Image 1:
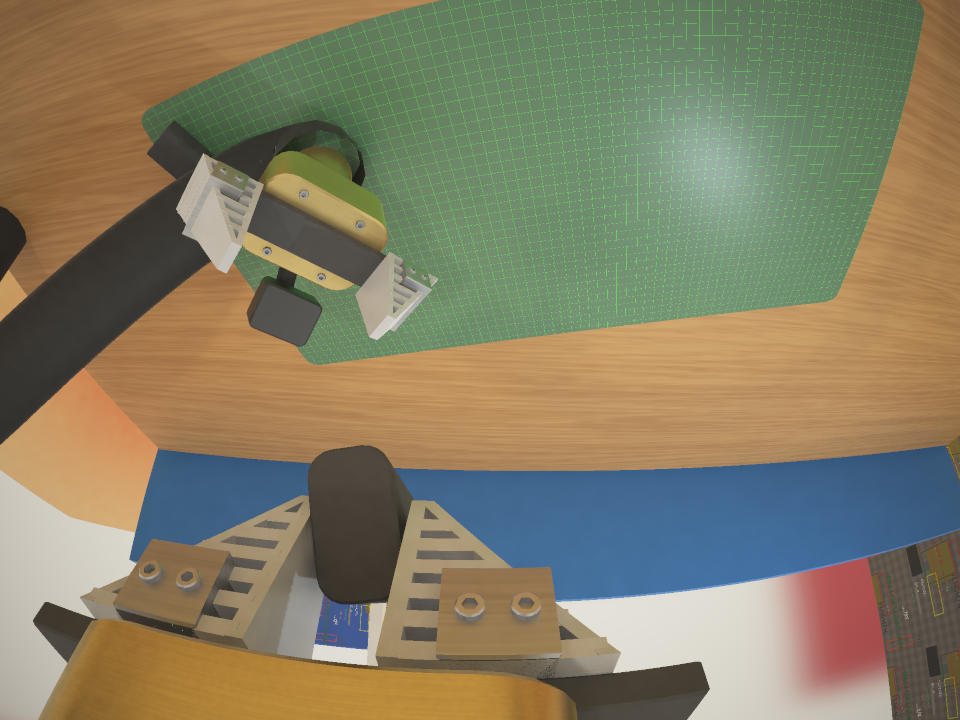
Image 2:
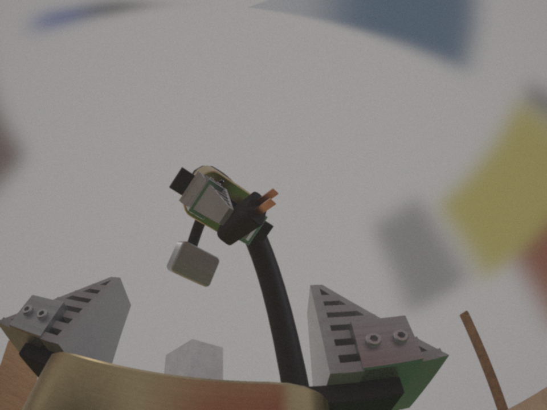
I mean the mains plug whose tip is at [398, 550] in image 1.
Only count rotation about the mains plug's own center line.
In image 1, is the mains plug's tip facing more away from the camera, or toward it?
Away
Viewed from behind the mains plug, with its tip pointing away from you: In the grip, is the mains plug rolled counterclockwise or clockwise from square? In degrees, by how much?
Counterclockwise, 10°
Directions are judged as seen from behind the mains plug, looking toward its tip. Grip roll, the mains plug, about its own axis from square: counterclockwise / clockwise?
Counterclockwise
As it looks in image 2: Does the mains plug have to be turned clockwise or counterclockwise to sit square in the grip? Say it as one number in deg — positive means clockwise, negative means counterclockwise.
-10
